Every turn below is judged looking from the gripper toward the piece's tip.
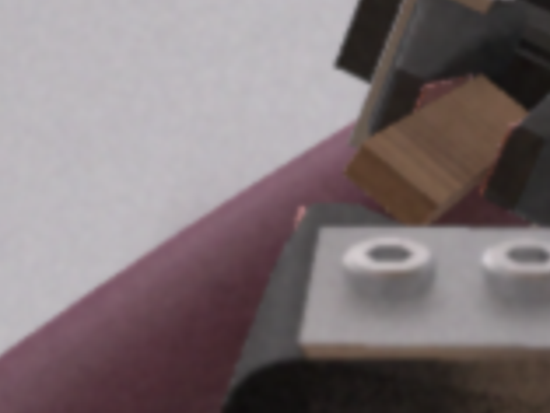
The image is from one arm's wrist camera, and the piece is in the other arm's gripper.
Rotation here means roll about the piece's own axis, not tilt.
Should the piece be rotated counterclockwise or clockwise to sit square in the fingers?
clockwise
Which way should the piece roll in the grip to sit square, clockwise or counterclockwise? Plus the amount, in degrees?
clockwise, 14 deg
